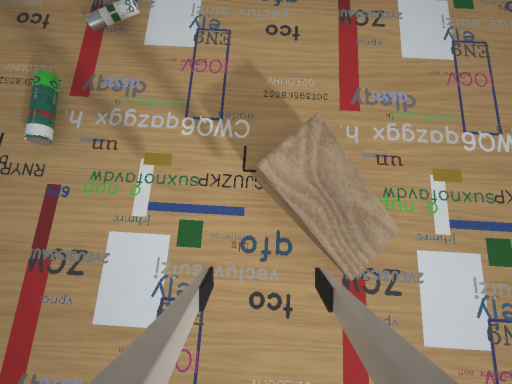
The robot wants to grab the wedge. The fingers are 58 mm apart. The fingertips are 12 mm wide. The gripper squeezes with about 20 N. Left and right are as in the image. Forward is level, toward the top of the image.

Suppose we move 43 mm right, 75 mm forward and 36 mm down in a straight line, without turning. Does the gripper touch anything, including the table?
Yes
